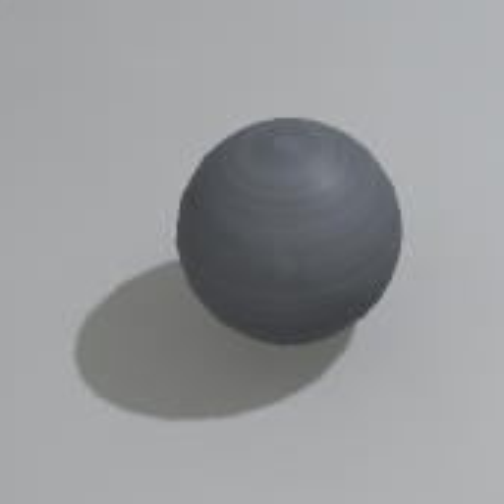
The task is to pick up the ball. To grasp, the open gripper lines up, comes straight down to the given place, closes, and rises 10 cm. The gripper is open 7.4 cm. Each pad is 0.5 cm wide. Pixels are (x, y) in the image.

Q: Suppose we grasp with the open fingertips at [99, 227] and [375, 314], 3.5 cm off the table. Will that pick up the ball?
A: No.
